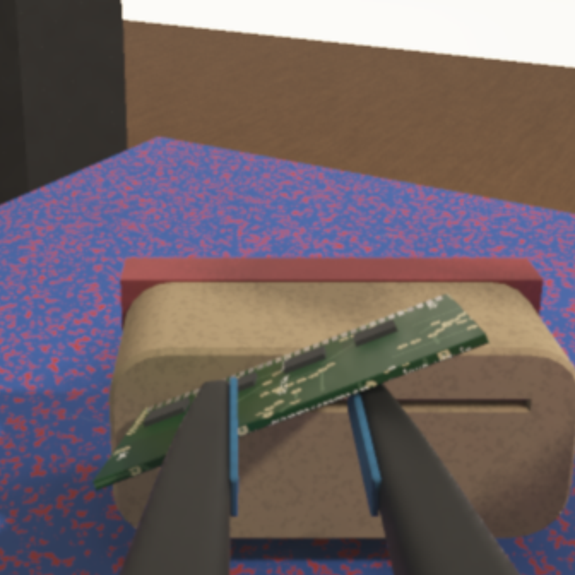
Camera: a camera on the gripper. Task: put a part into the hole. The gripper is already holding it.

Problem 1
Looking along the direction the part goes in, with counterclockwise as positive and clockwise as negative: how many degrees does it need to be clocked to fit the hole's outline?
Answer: -22.8°
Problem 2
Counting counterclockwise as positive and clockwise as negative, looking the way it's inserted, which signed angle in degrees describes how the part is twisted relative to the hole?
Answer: 22.8°
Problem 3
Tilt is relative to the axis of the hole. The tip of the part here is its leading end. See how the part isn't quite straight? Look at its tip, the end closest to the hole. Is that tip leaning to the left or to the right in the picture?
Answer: Right
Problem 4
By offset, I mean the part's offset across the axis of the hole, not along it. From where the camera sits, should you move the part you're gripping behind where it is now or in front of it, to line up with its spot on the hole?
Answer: Behind
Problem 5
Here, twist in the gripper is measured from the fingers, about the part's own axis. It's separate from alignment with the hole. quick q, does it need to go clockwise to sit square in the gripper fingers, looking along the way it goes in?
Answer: yes
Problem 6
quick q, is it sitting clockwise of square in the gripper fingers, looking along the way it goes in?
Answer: no
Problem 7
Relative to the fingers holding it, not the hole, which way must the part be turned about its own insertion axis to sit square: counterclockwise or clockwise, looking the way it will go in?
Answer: Clockwise
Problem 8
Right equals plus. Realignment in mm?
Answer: 12.6 mm
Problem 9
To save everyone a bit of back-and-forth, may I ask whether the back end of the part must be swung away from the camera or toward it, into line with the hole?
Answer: Away
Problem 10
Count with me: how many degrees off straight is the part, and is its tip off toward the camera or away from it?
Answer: 19.4 degrees, away from the camera.
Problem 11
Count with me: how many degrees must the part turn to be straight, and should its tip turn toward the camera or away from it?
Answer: 19.4 degrees, toward the camera.
